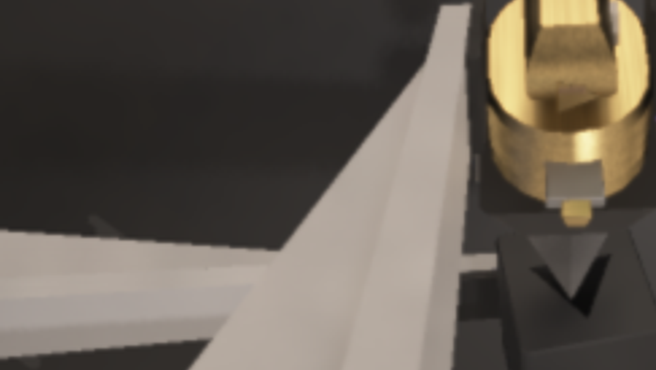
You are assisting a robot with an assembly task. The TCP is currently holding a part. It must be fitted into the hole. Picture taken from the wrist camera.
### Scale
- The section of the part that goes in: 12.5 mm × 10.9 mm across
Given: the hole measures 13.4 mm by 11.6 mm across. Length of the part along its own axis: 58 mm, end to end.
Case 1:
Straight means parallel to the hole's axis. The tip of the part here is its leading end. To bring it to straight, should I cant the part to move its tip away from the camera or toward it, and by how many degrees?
Tip toward the camera, 11.3°
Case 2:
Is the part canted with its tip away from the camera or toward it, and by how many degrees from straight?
Tip away from the camera, 11.3°
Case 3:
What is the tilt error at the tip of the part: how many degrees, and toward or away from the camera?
11.3° away from the camera
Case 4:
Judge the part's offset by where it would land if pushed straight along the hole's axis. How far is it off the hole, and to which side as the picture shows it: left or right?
1.1 mm to the left
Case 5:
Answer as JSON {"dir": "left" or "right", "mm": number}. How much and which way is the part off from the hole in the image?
{"dir": "left", "mm": 1.1}
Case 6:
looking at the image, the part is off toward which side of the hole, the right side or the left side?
the left side
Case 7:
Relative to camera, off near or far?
Near
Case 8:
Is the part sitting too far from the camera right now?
No
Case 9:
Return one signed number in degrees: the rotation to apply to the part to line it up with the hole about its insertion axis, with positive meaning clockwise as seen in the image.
-10.0
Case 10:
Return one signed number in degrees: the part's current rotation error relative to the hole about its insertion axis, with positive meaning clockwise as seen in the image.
10.0
